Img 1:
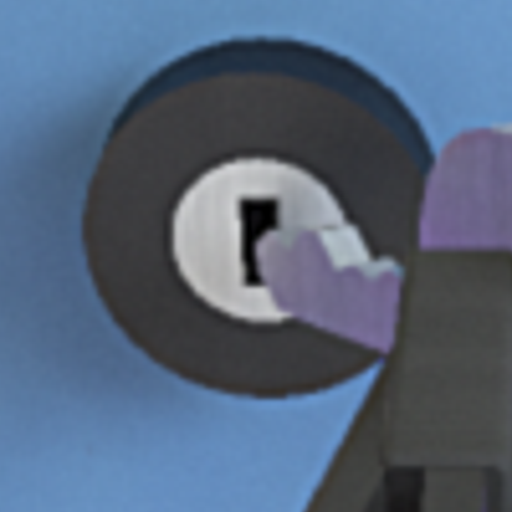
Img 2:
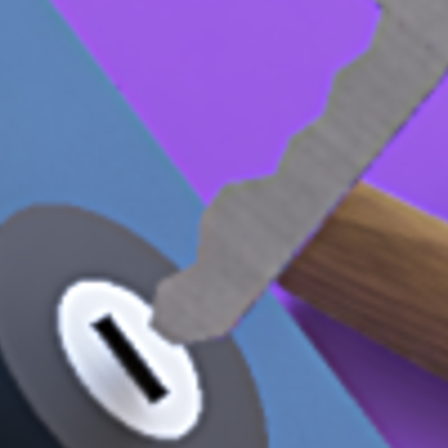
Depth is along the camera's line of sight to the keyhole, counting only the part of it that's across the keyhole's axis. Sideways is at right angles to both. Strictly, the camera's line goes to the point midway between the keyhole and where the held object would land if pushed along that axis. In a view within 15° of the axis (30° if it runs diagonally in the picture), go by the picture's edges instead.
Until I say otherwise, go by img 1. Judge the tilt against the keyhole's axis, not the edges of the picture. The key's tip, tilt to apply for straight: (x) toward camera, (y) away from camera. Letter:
x

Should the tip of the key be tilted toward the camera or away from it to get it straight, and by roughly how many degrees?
Toward the camera, 22.3°

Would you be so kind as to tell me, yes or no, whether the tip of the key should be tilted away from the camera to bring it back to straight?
No

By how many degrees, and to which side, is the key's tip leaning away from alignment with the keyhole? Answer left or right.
24.8 degrees, left

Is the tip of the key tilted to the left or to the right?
The tip is tilted to the left.

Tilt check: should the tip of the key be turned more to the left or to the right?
right

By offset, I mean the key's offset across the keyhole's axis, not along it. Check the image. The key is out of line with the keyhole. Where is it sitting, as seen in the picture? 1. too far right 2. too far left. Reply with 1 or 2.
1

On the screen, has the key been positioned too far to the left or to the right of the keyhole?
It has been positioned too far to the right.

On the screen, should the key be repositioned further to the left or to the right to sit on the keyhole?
It should be repositioned further to the left.
